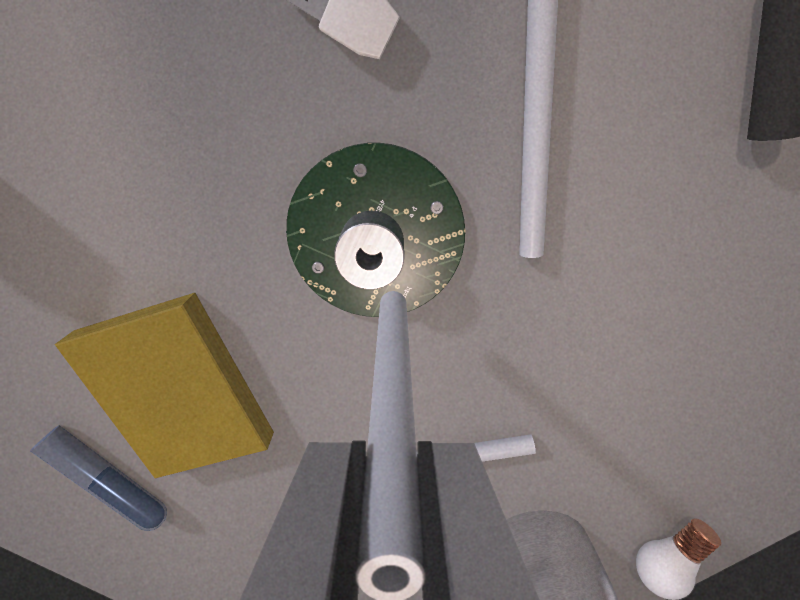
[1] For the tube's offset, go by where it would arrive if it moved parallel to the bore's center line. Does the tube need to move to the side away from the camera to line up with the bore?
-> No

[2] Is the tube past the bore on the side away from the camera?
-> Yes

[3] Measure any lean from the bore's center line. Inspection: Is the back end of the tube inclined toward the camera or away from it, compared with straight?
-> The back end is inclined 4.6° toward the camera.

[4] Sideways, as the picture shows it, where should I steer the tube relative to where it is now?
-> Further left

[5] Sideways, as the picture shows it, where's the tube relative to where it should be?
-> Too far right

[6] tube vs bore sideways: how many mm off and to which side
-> 9 mm, right
